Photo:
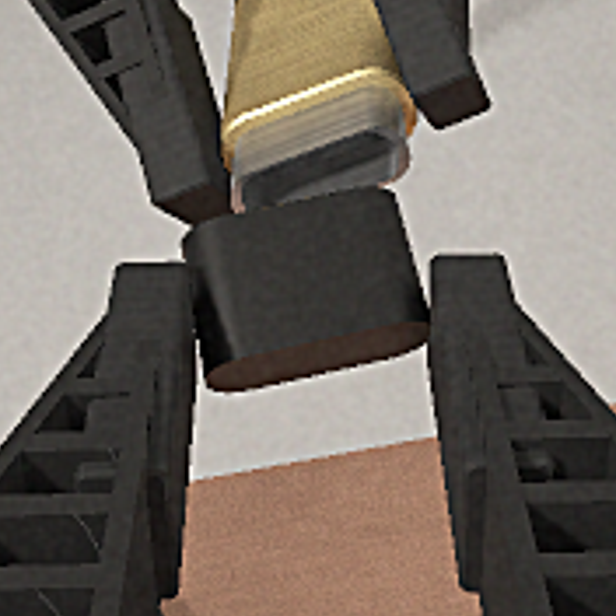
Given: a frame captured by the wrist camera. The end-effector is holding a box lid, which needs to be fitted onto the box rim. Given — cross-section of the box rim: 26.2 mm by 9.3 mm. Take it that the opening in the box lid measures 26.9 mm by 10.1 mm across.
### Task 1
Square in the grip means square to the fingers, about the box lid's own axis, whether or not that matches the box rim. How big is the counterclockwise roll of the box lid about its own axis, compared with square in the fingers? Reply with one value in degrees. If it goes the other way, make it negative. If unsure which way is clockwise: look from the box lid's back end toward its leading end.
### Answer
0.5
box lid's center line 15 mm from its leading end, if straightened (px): [288, 288]
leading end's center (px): [289, 221]
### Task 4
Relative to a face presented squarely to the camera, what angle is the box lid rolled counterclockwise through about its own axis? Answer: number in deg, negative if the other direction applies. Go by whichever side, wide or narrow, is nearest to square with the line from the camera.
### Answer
-3.7
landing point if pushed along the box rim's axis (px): [289, 188]
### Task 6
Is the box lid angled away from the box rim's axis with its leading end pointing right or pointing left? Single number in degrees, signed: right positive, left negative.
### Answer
-11.8
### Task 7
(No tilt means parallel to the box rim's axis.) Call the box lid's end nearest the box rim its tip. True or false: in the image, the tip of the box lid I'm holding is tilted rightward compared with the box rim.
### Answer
False
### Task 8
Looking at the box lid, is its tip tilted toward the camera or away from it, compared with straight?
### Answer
toward
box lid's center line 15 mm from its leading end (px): [314, 329]
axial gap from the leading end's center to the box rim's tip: 8.5 mm
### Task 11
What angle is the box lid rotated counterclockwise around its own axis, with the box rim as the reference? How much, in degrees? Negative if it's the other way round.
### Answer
-17.9
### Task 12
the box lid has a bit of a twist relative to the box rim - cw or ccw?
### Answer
cw
